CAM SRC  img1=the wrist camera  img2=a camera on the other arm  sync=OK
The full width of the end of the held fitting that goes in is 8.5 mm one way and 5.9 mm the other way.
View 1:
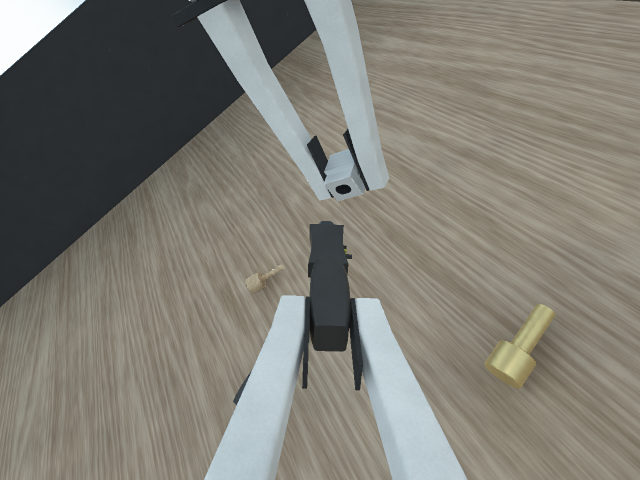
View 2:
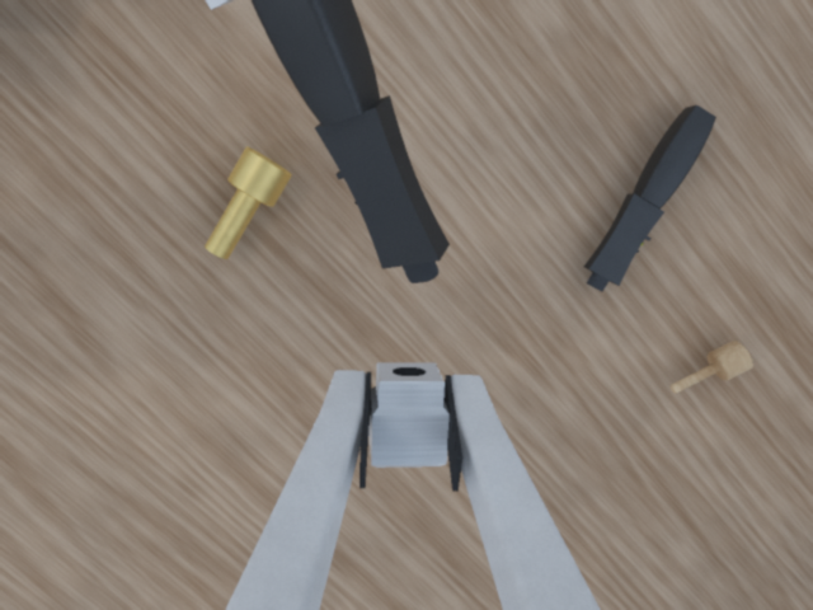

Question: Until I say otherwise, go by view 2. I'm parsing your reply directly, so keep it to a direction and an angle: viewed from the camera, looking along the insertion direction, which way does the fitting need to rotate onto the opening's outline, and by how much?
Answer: counterclockwise 32.7°
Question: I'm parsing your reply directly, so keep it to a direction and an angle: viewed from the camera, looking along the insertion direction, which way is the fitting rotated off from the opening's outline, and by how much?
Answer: clockwise 32.7°
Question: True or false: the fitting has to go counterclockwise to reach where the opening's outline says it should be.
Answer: True.
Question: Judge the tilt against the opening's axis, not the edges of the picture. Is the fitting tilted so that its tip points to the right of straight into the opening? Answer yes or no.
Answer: yes
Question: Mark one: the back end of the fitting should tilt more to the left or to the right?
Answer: right
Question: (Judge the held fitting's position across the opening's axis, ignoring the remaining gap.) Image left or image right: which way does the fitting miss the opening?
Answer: Image right
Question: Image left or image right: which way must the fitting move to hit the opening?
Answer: Image left
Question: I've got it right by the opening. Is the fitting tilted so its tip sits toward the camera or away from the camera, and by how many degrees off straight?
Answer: Tip away from the camera, 17.3°
